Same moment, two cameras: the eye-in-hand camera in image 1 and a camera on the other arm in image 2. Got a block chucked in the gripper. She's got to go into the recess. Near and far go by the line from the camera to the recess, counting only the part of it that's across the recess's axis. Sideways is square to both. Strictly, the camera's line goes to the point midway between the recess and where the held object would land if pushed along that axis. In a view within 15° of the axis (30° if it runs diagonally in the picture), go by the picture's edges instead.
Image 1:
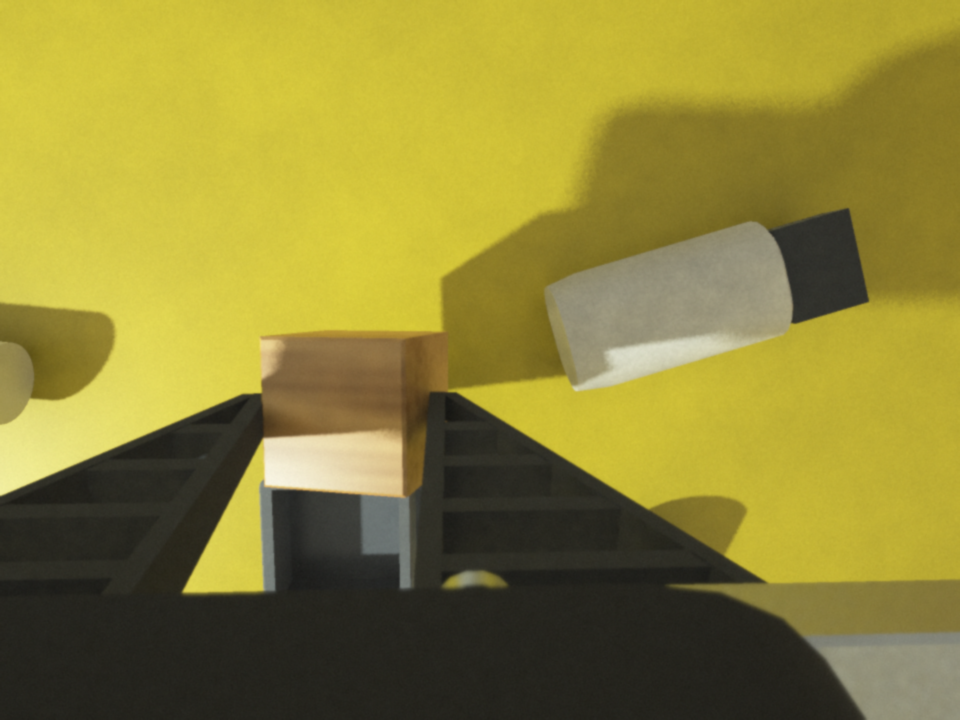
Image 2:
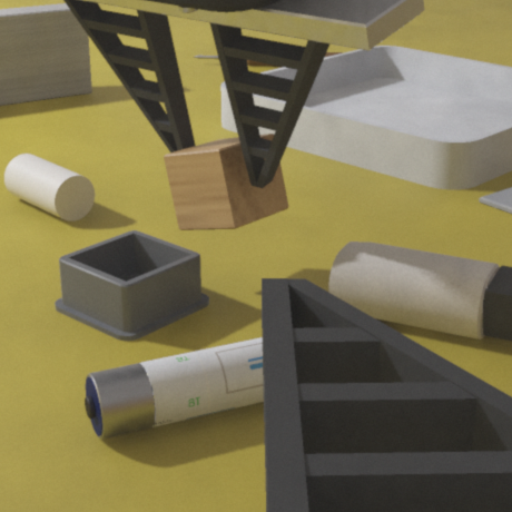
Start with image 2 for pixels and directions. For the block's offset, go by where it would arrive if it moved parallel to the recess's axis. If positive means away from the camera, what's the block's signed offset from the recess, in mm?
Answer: +13 mm
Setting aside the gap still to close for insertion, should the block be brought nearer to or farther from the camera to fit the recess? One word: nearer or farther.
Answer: nearer
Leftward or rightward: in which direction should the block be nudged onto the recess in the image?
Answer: Leftward
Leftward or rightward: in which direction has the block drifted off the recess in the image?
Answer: Rightward
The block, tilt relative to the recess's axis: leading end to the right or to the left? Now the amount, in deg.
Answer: Right, 10.0 degrees
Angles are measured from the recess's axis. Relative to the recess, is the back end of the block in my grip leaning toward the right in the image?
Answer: No
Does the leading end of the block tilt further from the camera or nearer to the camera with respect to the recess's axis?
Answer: Nearer
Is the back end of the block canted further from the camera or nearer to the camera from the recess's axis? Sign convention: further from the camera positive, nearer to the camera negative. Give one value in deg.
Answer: 12.4
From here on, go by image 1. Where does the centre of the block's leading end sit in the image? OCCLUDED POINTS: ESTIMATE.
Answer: (387, 394)
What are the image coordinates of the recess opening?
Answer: (336, 549)
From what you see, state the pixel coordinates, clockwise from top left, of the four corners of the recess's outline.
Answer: (271, 489), (398, 488), (400, 607), (276, 610)
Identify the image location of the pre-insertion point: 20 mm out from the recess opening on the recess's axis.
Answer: (313, 602)
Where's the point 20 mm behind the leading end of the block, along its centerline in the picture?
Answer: (336, 413)
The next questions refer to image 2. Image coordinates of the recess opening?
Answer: (130, 255)
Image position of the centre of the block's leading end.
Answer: (234, 219)
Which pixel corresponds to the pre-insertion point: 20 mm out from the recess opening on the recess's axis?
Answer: (126, 185)
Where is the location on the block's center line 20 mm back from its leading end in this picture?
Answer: (220, 150)
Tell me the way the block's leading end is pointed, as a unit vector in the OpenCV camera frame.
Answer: [0.19, 0.97, 0.18]
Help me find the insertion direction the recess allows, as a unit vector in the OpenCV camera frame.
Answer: [-0.01, 0.93, 0.37]
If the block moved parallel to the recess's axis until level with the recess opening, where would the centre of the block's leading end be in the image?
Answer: (234, 234)
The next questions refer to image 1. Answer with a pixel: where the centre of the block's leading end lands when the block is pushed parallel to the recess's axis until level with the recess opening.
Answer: (390, 390)
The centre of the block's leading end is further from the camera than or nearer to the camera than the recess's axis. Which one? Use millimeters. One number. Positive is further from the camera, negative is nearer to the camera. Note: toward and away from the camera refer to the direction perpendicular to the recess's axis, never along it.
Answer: -32
